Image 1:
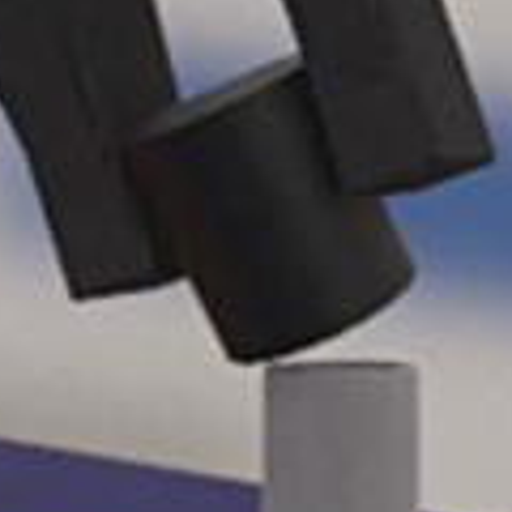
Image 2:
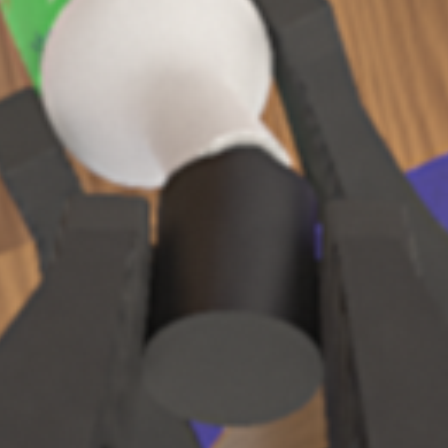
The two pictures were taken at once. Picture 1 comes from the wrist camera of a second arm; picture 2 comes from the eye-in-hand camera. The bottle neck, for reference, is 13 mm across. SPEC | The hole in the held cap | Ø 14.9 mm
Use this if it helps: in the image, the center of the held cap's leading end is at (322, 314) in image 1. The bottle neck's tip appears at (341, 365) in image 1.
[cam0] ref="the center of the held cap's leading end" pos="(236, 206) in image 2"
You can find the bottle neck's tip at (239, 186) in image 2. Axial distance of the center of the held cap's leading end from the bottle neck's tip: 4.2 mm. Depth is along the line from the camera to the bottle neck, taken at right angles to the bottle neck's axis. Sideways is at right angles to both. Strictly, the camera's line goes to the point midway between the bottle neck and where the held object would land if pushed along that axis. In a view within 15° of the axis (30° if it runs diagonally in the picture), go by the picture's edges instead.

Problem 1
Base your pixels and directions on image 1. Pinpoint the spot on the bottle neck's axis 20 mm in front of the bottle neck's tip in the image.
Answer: (341, 124)
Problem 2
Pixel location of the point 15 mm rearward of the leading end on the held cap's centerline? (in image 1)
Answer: (245, 154)
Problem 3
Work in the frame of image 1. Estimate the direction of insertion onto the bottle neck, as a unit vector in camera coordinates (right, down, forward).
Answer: [0.00, 1.00, -0.02]
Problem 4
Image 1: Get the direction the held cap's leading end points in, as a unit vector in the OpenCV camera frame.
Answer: [0.42, 0.89, 0.20]
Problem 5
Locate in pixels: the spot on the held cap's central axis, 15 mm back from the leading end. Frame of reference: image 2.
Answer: (233, 324)
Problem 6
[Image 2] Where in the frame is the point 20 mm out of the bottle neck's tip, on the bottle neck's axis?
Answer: (302, 276)
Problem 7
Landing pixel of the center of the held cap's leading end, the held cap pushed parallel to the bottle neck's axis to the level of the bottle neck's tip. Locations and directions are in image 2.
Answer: (225, 189)
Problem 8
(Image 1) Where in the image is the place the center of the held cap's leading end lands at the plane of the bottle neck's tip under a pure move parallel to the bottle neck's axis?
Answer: (322, 364)
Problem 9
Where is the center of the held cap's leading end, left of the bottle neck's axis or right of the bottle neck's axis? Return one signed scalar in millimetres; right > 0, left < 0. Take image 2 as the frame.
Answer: -1.4
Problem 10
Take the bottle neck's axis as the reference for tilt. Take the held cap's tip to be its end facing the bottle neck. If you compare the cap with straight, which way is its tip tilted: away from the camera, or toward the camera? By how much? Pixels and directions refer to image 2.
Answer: Toward the camera, 9.3 degrees
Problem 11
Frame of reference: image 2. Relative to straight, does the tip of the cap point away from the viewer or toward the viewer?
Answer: toward
